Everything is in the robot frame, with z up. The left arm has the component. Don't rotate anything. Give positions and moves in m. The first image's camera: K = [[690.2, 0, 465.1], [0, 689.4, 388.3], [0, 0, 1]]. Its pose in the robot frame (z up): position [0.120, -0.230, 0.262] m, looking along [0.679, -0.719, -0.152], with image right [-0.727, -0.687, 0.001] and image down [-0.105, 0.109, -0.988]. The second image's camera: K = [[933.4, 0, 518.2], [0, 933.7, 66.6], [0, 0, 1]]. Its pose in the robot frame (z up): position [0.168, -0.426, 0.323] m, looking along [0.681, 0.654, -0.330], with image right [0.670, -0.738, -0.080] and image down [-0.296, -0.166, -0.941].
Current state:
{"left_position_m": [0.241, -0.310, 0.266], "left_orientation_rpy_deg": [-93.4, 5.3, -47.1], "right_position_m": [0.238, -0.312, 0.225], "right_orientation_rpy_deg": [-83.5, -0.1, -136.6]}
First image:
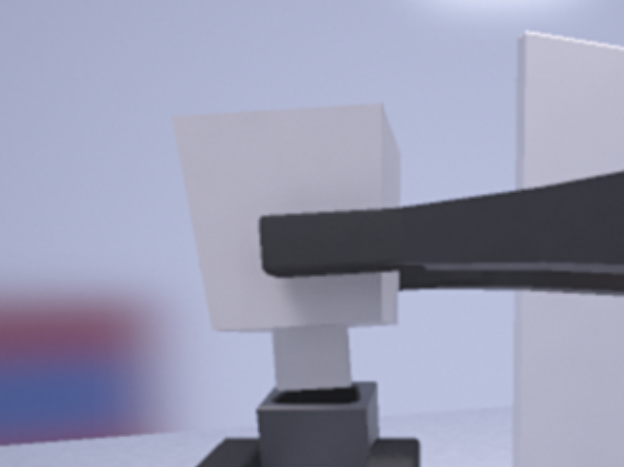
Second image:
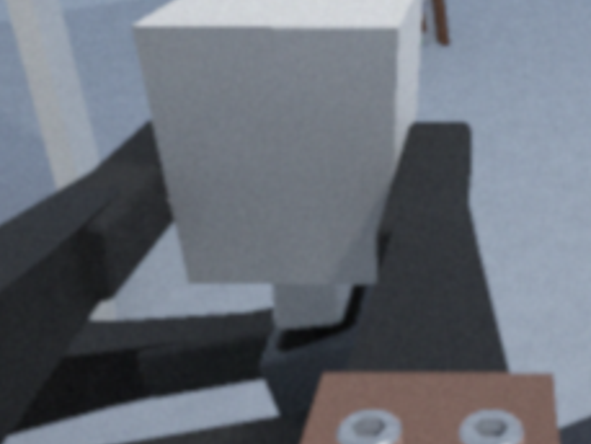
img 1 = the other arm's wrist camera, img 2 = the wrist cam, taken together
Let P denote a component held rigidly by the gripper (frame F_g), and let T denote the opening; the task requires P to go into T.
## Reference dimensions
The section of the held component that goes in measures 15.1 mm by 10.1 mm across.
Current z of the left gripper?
0.266

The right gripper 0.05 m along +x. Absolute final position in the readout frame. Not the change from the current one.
[0.288, -0.312, 0.225]

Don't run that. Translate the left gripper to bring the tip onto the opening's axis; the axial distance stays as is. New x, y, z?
[0.241, -0.311, 0.266]
